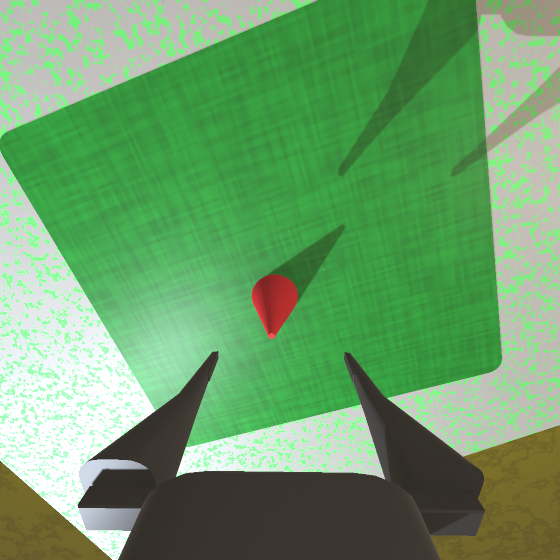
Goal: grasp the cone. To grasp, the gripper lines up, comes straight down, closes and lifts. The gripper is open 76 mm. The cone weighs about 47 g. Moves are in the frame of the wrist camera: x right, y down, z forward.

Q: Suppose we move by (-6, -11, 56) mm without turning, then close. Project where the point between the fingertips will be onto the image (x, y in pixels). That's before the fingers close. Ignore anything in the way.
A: (273, 321)

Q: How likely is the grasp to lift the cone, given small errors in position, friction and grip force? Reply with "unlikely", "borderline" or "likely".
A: likely
